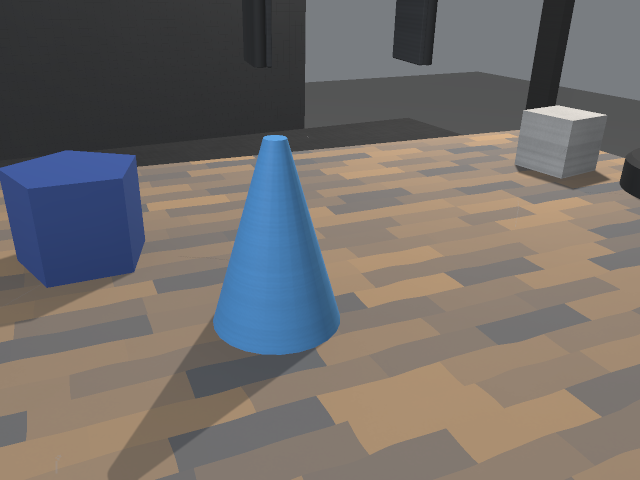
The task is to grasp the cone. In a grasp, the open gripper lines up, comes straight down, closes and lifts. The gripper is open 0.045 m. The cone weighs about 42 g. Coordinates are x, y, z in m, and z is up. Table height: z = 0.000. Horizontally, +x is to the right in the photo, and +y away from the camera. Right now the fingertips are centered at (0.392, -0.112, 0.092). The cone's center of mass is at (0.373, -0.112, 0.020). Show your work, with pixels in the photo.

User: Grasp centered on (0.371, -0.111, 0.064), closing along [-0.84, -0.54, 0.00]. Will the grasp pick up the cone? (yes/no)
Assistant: Open fingertips: (203, 158) and (325, 141)
Their height above the table: 0.064 m
Way in: clear.
The fingers overlap it by 0.004 m from their tips.
Width at the pads: 0.009 m
Once gripped, the pads press on it about 15° from head-on.
Weight: about 42 g
Center of mass: (276, 269), 0.000 m horizontally from the middle of where it's gripped
The pads can hold that.
Answer: yes
